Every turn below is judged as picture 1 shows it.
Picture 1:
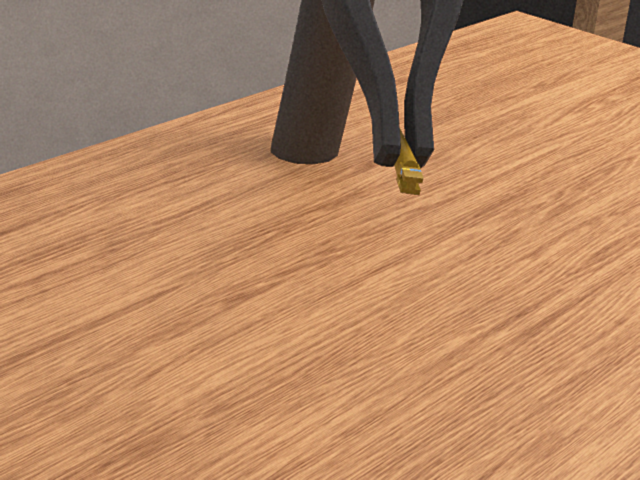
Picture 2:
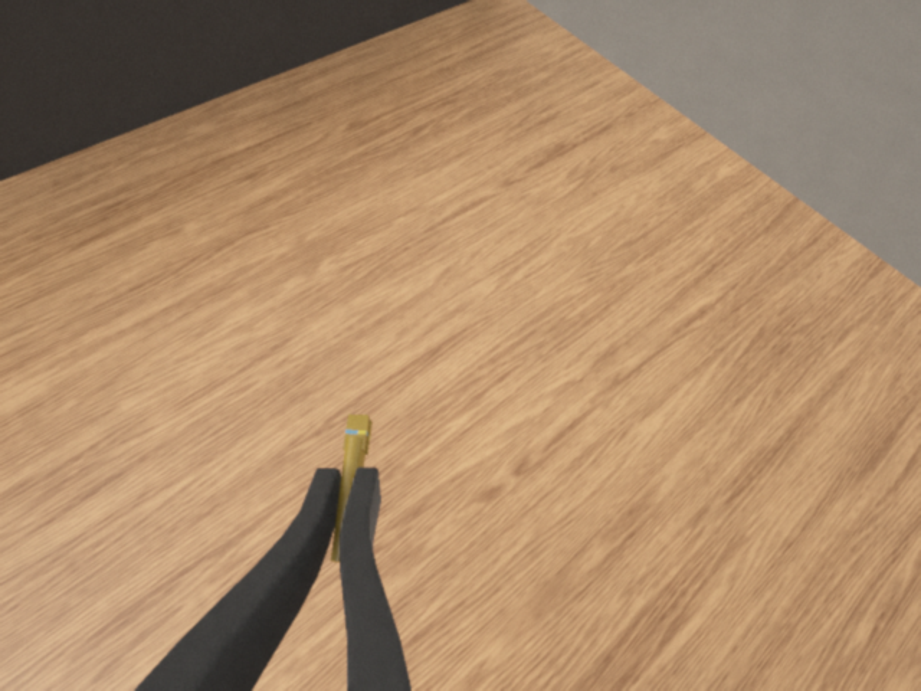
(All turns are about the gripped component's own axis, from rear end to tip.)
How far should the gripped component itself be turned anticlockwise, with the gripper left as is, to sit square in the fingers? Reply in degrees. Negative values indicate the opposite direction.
2
